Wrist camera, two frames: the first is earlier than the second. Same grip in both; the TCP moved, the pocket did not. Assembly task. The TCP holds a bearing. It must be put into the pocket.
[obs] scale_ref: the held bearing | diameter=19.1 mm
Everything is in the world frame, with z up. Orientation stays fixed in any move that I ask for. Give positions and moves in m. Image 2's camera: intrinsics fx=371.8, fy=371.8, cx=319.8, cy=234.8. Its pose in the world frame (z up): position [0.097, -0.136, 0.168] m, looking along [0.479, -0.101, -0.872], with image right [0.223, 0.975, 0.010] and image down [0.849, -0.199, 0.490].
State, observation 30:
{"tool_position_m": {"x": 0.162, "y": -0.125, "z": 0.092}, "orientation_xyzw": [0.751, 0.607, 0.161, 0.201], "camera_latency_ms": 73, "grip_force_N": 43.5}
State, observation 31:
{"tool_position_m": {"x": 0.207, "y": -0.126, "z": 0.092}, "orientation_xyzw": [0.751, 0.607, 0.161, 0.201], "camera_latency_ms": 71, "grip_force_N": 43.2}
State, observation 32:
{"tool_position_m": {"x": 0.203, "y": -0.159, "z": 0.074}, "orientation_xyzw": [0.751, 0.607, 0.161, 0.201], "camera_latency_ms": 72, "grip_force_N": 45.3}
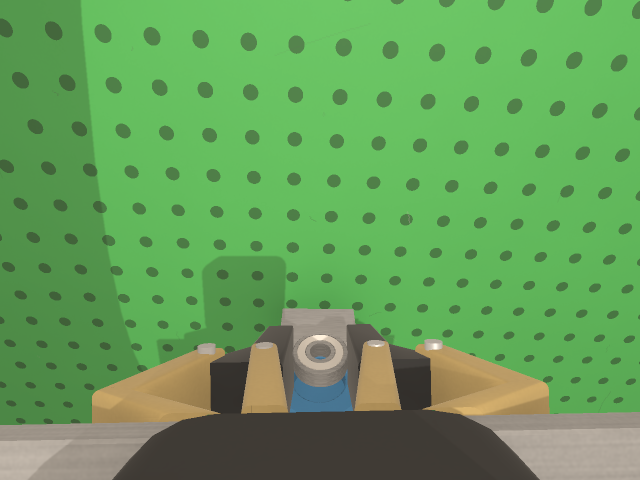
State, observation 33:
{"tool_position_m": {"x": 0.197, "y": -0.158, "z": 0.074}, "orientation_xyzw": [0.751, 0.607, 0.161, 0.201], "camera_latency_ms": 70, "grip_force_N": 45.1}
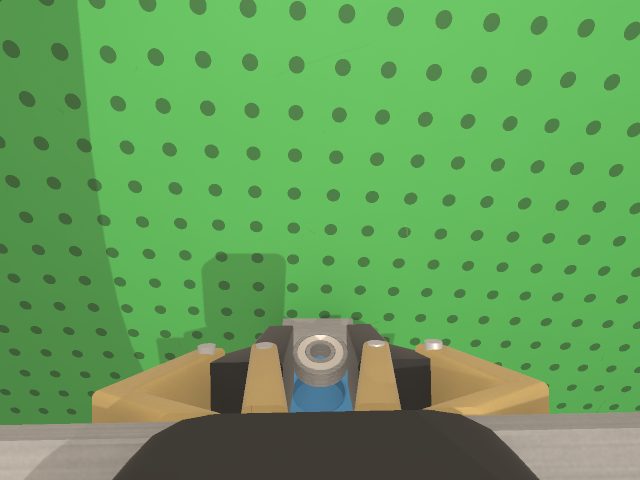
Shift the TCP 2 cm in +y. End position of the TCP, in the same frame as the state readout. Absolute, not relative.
{"x": 0.197, "y": -0.138, "z": 0.074}
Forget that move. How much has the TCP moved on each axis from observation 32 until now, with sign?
{"x": -0.006, "y": 0.001, "z": 0.000}
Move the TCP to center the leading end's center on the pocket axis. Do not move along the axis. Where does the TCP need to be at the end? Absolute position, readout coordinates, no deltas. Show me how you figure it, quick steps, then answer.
Now at {"x": 0.197, "y": -0.158, "z": 0.074}
Move by {"x": 0.000, "y": 0.000, "z": -0.003}
x: 0.197 + 0.000 = 0.197
y: -0.158 + 0.000 = -0.158
z: 0.074 - 0.003 = 0.071
=> {"x": 0.197, "y": -0.158, "z": 0.071}
